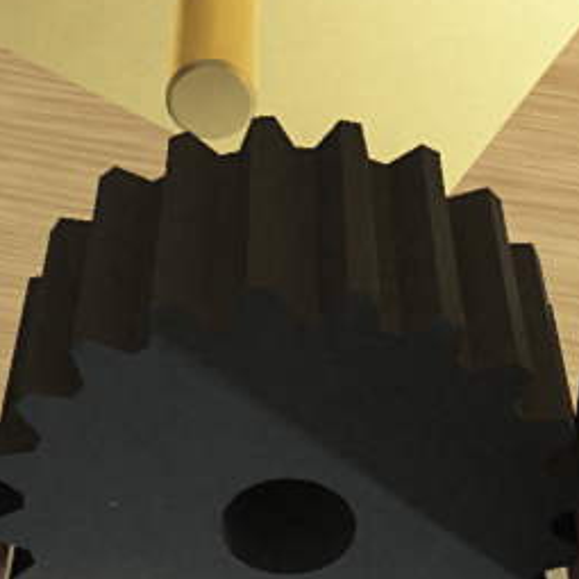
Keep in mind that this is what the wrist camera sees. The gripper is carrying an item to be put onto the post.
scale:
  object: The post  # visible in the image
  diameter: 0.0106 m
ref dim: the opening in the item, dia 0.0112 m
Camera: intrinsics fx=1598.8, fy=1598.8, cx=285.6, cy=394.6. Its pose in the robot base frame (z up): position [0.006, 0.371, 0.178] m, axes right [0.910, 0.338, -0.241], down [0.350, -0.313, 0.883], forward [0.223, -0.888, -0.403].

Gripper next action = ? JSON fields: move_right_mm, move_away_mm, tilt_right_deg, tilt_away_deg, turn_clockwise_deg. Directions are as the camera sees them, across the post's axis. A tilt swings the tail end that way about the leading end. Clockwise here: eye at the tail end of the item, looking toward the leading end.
{"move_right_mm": -8.5, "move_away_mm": 0.3, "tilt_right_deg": 0, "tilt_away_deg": 0, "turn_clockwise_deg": 0}
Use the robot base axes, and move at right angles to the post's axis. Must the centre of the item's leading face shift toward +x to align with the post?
no
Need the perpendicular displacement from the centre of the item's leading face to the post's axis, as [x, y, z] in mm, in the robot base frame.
[-7.8, -2.8, 2.1]
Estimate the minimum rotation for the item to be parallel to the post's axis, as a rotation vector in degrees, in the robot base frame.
[0, 0, 0]
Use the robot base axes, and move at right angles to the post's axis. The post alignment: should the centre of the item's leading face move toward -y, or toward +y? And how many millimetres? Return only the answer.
-y, 3 mm
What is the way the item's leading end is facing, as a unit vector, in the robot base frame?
[-0.06, -0.48, -0.88]
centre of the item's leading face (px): [287, 345]
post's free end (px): [210, 102]
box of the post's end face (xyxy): [171, 67, 250, 137]
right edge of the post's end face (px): [250, 103]
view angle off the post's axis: 30.0°
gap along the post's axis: 45 mm
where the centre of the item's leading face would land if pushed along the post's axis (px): [285, 102]
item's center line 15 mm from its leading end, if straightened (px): [289, 454]
